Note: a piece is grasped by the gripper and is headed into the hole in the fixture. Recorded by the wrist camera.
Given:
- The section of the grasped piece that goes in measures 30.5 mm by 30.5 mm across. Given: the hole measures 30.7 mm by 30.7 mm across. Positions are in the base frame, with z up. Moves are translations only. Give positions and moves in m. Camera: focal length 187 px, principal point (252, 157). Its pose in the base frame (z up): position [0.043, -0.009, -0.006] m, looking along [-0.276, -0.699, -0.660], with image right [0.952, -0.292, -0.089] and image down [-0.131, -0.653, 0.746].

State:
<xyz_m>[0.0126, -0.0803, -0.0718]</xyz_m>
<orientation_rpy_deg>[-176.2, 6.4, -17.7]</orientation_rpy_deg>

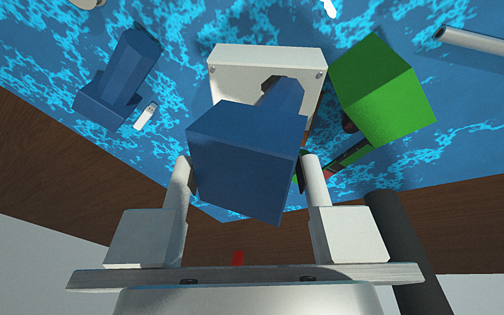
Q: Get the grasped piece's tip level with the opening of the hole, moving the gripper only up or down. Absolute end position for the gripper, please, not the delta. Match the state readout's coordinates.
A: [0.0126, -0.0803, -0.0767]

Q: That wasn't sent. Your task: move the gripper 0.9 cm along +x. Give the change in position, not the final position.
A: [0.0090, 0.0000, 0.0000]
